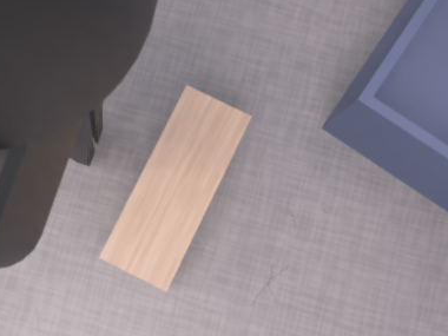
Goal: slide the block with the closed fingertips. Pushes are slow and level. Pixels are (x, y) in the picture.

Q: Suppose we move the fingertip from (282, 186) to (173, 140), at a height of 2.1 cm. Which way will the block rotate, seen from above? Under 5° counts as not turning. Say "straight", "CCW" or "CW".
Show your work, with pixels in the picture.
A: In the picture, it goes mostly left.
The center of mass is at (175, 189).
The push's line passes above the center of mass.
Pushing left, above the center of mass, turns it counterclockwise.
Answer: CCW
